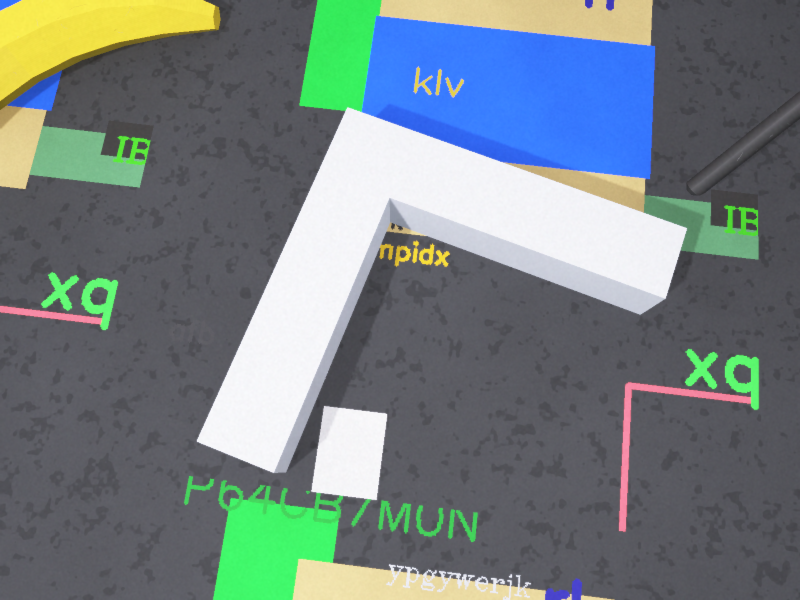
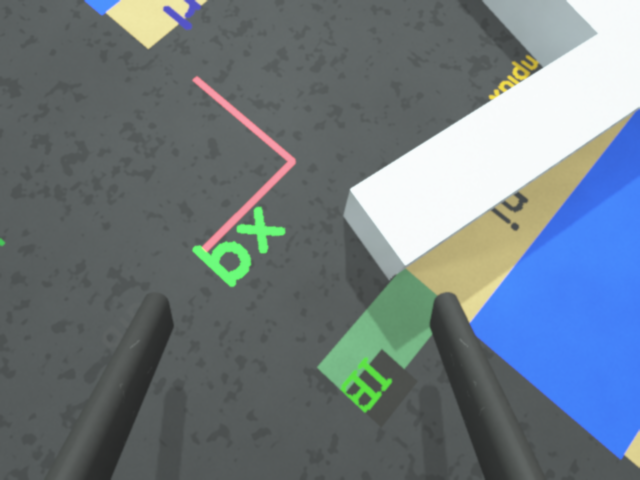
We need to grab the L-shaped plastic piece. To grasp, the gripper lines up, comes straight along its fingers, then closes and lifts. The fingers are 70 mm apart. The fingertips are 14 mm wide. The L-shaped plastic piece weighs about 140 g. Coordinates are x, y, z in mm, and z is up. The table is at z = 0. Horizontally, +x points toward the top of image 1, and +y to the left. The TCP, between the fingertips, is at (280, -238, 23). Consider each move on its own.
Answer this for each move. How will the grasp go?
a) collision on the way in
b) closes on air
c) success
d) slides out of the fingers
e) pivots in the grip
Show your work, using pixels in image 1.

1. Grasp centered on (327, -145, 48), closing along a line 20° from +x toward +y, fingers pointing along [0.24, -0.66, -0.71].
Open fingertips: (460, 26) and (542, 211)
Their height above the table: 48 mm
Way in: clear.
Between the pads: nothing. They close 26 mm to the side of it.
Answer: b

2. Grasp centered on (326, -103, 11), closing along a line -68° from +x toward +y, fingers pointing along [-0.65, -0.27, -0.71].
Open fingertips: (285, 200) and (458, 134)
Their height above the table: 11 mm
Way in: clear.
The fingers overlap it by 22 mm from their tips.
They meet a corner or a slope.
That's too steep for friction to hold.
Answer: d

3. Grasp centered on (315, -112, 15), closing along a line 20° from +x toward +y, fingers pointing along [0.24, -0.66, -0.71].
Open fingertips: (366, 107) and (432, 275)
Their height above the table: 15 mm
Way in: clear.
The fingers overlap it by 21 mm from their tips.
Width at the pads: 51 mm
Once gripped, the pads press on it about 30° from head-on.
Weight: about 140 g
Center of mass: (412, 259)
The pads can hold that.
Answer: c

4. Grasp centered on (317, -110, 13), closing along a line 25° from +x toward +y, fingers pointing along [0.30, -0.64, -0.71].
Open fingertips: (353, 108) and (432, 269)
Their height above the table: 13 mm
Way in: clear.
The fingers overlap it by 23 mm from their tips.
Width at the pads: 52 mm
Once gripped, the pads press on it about 25° from head-on.
Weight: about 140 g
Center of mass: (412, 259)
The pads can hold that.
Answer: c

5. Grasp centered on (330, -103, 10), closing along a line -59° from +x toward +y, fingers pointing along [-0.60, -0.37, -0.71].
Open fingertips: (294, 203) and (453, 114)
Their height above the table: 10 mm
Way in: clear.
The fingers overlap it by 21 mm from their tips.
They meet a corner or a slope.
That's too steep for friction to hold.
Answer: d

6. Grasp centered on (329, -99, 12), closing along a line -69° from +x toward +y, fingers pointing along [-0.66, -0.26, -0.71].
Open fingertips: (273, 190) and (448, 128)
Their height above the table: 12 mm
Way in: clear.
The fingers overlap it by 19 mm from their tips.
They meet a corner or a slope.
That's too steep for friction to hold.
Answer: d

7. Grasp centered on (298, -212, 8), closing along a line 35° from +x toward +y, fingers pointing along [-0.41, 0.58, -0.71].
Open fingertips: (607, 167) and (731, 315)
Their height above the table: 8 mm
Way in: clear.
The fingers overlap it by 6 mm from their tips.
They meet a corner or a slope.
That's too steep for friction to hold.
Answer: d

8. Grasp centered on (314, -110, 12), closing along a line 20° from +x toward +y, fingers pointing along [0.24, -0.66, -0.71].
Open fingertips: (361, 113) and (426, 280)
Their height above the table: 12 mm
Way in: clear.
The fingers overlap it by 25 mm from their tips.
Width at the pads: 56 mm
Once gripped, the pads press on it about 25° from head-on.
Weight: about 140 g
Center of mass: (412, 259)
The pads can hold that.
Answer: c
